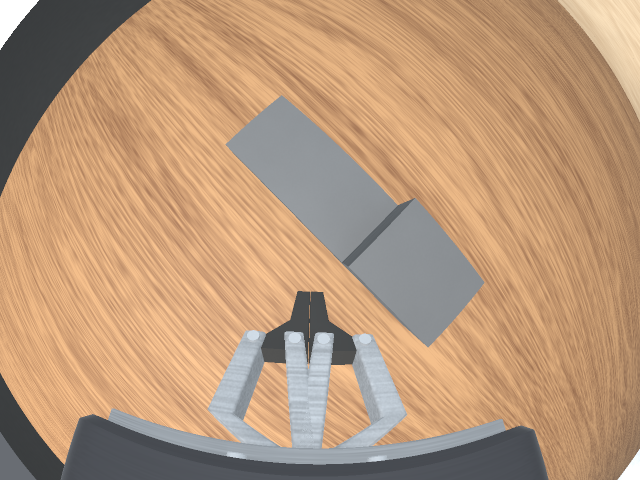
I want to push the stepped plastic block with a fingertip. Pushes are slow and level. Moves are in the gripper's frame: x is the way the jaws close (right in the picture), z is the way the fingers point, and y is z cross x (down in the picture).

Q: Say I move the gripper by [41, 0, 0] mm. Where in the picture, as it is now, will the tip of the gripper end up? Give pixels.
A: [398, 300]

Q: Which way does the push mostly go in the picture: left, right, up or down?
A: right

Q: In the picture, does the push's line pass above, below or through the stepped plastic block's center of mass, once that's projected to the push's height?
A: Below it

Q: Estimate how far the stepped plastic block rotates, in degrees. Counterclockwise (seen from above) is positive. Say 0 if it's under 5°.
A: 10
